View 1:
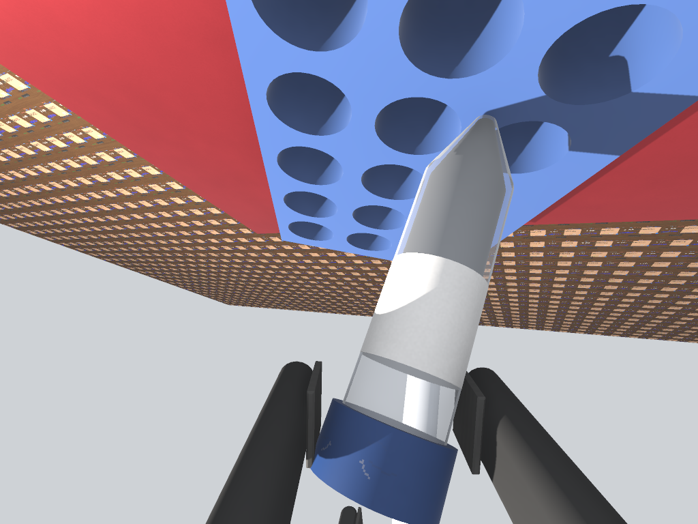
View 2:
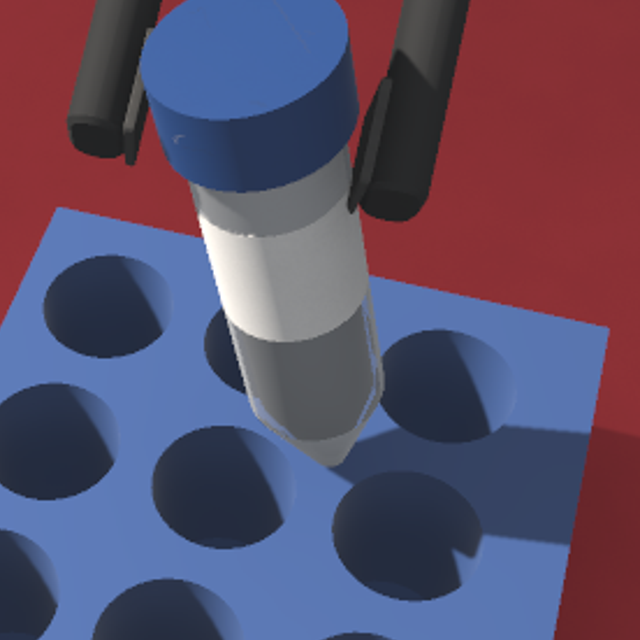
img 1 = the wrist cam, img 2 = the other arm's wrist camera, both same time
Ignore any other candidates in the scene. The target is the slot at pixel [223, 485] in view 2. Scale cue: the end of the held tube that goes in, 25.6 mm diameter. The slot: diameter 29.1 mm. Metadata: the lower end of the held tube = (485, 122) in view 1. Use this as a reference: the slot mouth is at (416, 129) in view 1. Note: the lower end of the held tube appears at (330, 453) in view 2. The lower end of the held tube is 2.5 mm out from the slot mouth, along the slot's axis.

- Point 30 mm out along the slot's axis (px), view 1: (407, 207)
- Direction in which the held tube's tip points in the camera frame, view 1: [0.35, -0.89, 0.29]
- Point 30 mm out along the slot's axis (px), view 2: (226, 400)
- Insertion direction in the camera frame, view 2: [0.07, 0.58, 0.81]
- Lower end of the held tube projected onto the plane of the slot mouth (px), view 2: (329, 460)
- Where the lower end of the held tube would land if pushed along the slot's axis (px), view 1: (486, 115)

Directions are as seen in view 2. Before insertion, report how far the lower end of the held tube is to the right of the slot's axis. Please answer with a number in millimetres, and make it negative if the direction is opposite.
20.7

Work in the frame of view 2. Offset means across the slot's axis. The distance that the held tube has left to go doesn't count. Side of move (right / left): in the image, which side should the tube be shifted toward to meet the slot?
Left

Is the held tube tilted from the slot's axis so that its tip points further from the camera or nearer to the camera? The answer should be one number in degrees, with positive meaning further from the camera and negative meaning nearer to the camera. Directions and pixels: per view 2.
-1

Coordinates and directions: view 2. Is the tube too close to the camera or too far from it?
Too far

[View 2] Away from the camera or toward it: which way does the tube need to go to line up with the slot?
toward

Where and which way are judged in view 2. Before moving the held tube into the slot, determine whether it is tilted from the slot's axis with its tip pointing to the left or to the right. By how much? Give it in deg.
Right, 11 degrees

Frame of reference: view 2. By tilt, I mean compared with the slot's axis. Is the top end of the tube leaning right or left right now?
Left

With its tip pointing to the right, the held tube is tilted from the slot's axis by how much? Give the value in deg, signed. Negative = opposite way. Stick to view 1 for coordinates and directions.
11
